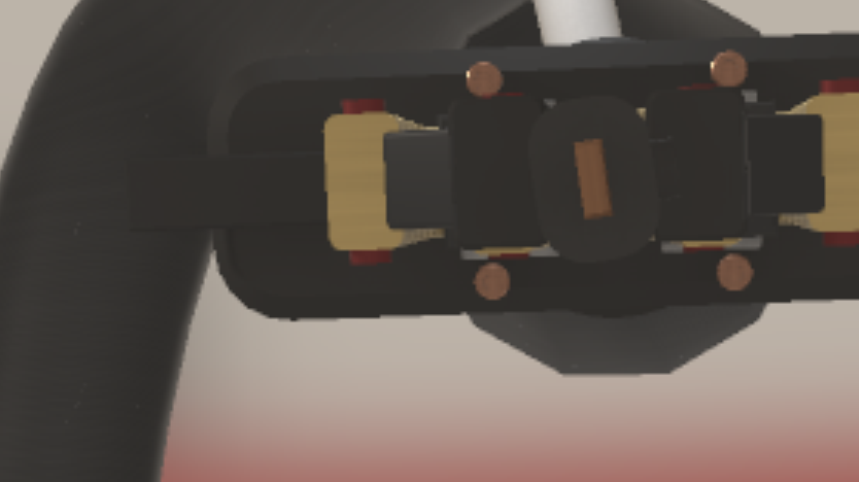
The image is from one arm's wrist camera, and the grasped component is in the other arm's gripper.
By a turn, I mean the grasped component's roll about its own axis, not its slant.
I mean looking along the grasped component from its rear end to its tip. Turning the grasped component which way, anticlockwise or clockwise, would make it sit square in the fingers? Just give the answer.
Anticlockwise
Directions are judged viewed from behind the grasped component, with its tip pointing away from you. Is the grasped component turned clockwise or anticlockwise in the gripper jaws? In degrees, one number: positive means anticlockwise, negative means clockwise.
-6
